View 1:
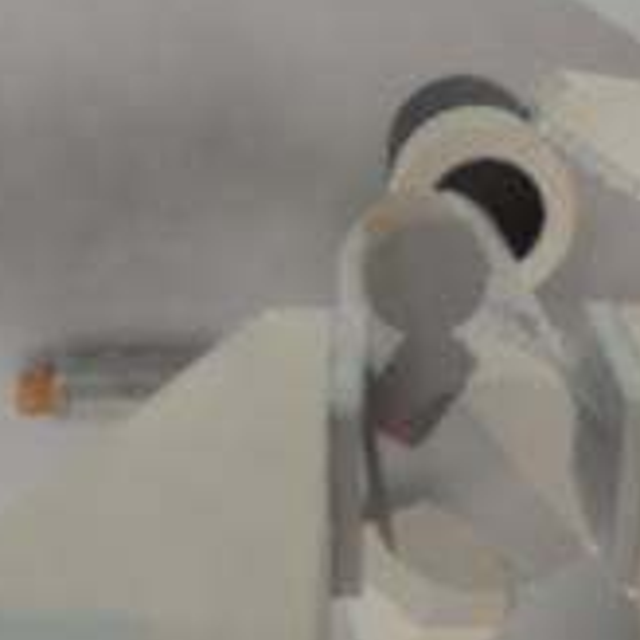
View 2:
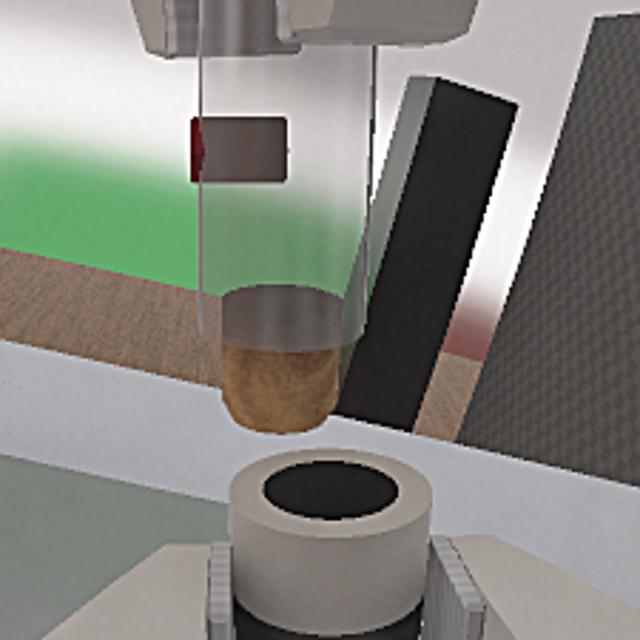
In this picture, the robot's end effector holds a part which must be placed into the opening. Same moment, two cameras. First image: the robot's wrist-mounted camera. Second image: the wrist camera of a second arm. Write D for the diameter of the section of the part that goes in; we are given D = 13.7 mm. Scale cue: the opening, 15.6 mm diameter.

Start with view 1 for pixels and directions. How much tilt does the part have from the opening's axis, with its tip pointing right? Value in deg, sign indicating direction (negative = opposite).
-3
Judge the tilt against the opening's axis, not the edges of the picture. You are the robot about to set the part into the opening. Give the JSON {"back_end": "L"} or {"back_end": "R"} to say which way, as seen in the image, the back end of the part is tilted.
{"back_end": "R"}
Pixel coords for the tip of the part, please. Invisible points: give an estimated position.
(412, 238)
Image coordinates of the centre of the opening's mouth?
(485, 217)
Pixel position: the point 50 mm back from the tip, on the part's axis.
(478, 434)
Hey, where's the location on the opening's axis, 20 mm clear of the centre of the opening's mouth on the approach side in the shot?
(504, 272)
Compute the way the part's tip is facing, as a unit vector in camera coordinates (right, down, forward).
[-0.08, -0.27, 0.96]
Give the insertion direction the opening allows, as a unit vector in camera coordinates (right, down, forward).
[-0.02, -0.27, 0.96]
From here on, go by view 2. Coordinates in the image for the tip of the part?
(278, 414)
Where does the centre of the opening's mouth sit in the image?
(330, 488)
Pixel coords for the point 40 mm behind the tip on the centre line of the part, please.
(287, 70)
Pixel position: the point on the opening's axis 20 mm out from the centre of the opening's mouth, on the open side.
(333, 317)
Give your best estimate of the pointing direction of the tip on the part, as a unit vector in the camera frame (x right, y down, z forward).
[-0.01, 0.91, 0.41]
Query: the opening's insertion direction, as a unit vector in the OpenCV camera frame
[0.02, 0.93, 0.37]
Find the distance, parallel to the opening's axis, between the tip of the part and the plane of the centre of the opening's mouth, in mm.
6 mm
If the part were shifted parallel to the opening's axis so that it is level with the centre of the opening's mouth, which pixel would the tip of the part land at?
(279, 462)
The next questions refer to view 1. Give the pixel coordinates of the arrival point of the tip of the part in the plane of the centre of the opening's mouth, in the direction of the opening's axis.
(410, 222)
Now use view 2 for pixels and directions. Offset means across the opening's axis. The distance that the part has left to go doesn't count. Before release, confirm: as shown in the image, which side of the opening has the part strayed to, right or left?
Left
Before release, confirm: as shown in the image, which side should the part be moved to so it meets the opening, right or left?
Right
